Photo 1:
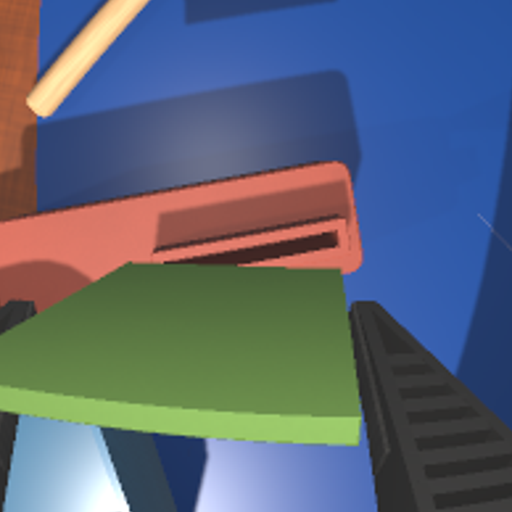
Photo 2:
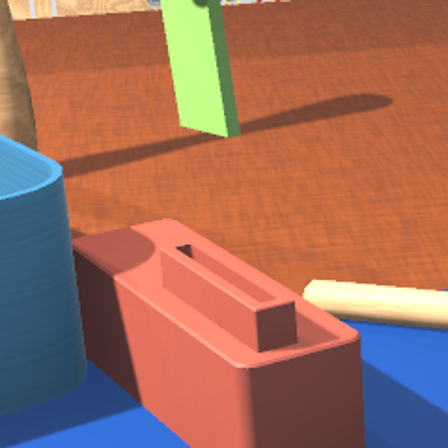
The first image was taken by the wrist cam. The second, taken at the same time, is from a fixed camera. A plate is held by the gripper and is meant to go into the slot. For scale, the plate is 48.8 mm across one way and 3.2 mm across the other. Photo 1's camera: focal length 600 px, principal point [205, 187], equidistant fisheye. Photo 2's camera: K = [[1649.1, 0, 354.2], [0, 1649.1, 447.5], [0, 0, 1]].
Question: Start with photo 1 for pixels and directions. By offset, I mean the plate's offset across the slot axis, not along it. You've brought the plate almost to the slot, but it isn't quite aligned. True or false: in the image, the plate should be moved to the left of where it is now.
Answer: False
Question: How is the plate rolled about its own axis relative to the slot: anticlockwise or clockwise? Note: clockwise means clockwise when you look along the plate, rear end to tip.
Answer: clockwise
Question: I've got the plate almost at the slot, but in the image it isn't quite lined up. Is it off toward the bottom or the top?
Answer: top
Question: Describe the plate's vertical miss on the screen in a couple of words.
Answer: Too far up
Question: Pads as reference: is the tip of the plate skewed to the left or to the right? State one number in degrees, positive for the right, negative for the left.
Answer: 11.0
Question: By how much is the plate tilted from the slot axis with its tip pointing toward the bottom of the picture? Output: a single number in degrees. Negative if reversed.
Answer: -1.7
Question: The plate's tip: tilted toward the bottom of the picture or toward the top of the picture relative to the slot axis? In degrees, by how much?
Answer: 1.7° up
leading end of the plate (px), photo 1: [232, 272]
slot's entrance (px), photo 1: [252, 254]
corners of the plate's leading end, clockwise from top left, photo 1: [128, 261], [341, 268], [340, 282], [128, 275]
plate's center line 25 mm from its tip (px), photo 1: [212, 299]
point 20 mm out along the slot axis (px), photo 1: [257, 266]
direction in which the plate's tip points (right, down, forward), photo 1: [0.19, -0.06, 0.98]
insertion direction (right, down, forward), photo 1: [0.01, -0.03, 1.00]
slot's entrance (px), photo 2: [223, 272]
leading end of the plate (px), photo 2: [209, 131]
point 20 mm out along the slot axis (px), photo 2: [217, 196]
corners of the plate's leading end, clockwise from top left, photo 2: [180, 126], [192, 124], [240, 135], [227, 138]
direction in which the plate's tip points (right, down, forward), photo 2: [0.13, 0.95, 0.29]
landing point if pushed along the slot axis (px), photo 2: [220, 263]
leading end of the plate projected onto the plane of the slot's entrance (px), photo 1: [227, 251]
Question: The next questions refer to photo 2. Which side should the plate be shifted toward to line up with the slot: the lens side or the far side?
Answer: the lens side
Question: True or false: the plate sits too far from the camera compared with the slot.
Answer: True
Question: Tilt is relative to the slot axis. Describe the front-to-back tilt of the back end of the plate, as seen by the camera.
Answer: Leaning away from the camera
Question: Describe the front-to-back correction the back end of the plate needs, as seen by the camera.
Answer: Leaning toward the camera
